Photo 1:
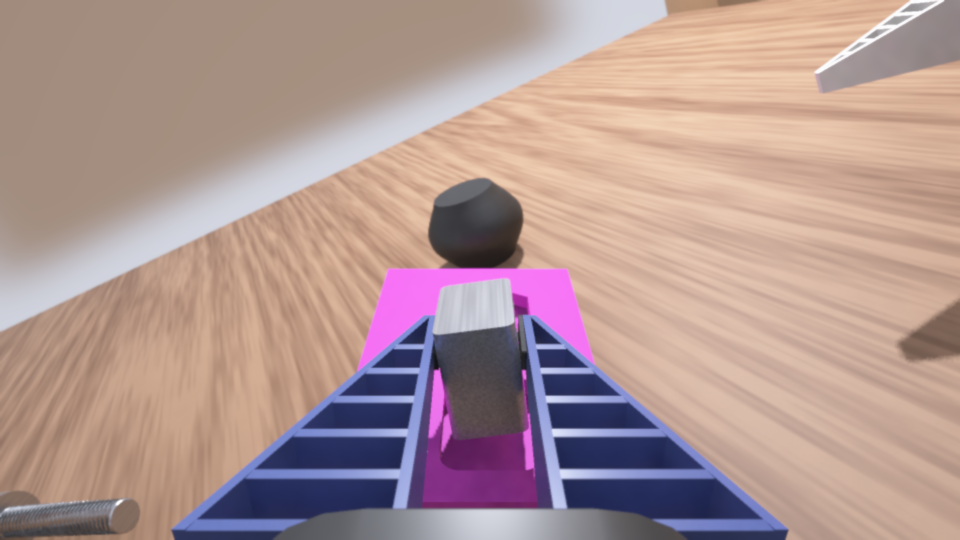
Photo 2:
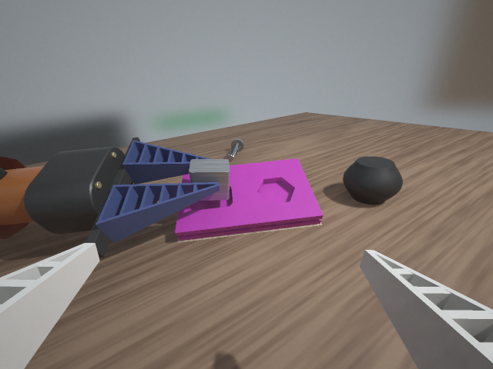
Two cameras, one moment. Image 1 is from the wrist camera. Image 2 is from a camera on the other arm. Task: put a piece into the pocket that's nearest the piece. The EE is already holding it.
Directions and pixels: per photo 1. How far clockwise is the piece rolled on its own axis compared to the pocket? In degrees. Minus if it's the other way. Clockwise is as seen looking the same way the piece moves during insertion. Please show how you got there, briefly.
Across its leading end, its midline runs from [454, 406] to [525, 397]
Matched to the pocket, that would run from [454, 406] to [525, 397]
So it's rolled about 0°
Answer: 0
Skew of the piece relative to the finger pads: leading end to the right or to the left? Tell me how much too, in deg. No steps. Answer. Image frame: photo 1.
8° right
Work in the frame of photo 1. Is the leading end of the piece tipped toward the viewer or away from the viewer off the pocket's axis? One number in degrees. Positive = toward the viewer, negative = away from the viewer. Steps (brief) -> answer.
Leading end at [490, 402]
20 mm back along its center line: [479, 336]
If it were straight, that would be at [490, 340]
The difference has a component of 5.2 px away from the viewer
At about 2.13 px/mm, that's 5.2 / 2.13 = 2.4 mm
Its back end leans asin(2.4 / 20) = 7° that way, so its leading end points toward the viewer
Answer: 7
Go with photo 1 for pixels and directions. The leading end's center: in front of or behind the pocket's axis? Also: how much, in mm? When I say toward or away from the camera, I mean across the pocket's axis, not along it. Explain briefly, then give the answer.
Photo 1: leading end at [490, 402], pocket at [489, 418]
Photo 2: leading end at [210, 193], pocket at [211, 197]
Let g be the gap along the axis, d the offset away from photo 1's camera, and s the offset to the right in photo 1
s ≈ 0.1 mm
In photo 1 it looks 4.5 mm out along the axis: 0.76 g + 0.65 d = 4.5
In photo 2 it looks 0.5 mm across the axis (right is positive): 0.98 d - 0.2 s = 0.5
Solving: g = 5.5 mm, d = 0.5 mm
Answer: 0.5 mm behind
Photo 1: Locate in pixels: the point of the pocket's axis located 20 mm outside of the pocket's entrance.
[490, 359]
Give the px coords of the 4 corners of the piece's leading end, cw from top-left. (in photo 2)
[193, 186], [228, 186], [229, 200], [191, 201]
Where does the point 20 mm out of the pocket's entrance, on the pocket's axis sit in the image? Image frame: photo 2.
[207, 181]
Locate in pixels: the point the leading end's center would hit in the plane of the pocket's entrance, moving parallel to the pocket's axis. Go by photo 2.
[211, 197]
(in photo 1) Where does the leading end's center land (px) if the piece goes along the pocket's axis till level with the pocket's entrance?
[490, 417]
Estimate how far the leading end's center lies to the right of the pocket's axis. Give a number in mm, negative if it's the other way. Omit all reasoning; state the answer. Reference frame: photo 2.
0.5
